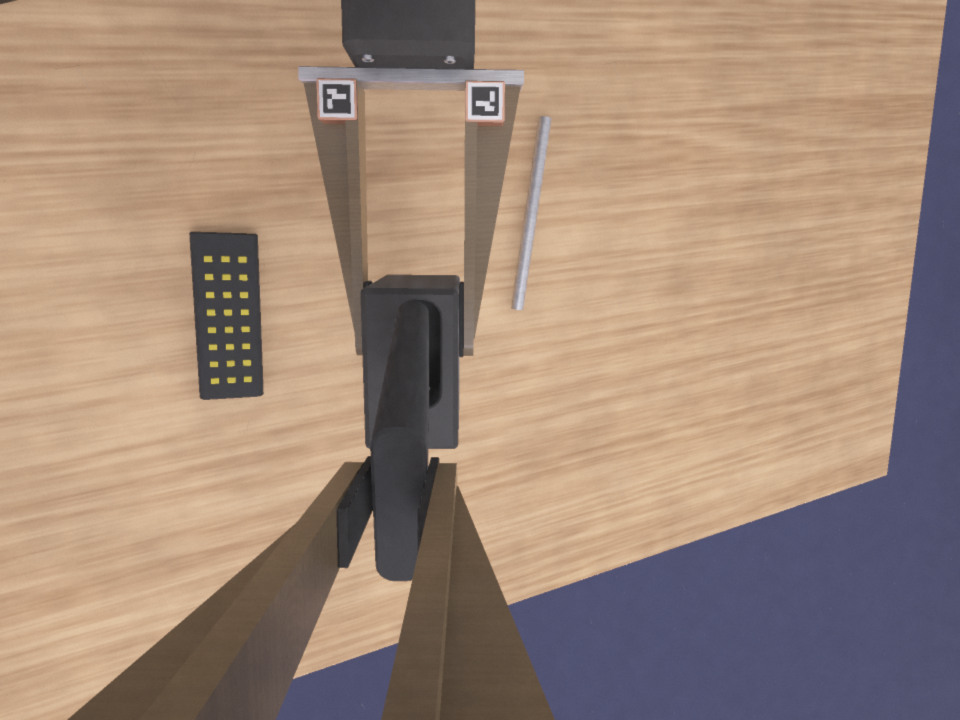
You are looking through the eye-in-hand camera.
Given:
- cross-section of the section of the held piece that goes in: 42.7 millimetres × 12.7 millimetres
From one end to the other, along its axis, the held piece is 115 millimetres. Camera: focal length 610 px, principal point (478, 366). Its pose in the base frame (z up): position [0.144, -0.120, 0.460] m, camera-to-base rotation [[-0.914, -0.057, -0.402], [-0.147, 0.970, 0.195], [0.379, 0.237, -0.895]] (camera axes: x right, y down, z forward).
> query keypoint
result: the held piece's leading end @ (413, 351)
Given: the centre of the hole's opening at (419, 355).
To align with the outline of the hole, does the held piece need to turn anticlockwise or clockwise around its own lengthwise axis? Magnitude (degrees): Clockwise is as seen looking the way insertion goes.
0°
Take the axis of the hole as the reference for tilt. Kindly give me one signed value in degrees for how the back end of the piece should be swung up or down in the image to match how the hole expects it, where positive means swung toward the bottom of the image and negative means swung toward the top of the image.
-8°
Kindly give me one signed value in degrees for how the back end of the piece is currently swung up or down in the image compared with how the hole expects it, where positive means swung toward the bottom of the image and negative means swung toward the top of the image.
+8°
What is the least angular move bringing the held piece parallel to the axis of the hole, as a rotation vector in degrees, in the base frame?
[7, 4, -3]
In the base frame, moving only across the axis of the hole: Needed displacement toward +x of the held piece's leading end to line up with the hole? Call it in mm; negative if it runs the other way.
-2
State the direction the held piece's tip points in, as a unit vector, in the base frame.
[-0.29, -0.15, -0.95]
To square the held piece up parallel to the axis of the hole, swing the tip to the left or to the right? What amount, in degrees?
3° right
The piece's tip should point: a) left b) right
b
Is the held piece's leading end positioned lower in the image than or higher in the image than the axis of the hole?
higher
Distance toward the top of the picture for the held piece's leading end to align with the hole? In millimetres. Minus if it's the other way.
-5
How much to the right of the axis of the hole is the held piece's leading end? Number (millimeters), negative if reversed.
-1
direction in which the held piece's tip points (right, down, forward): [-0.07, -0.35, 0.93]
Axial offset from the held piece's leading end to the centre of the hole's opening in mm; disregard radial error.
Unclear when looking along the axis: probably 0 to 21 mm. A look from the side would settle it.
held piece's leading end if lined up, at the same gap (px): (417, 362)
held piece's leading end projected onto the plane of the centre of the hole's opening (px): (416, 345)
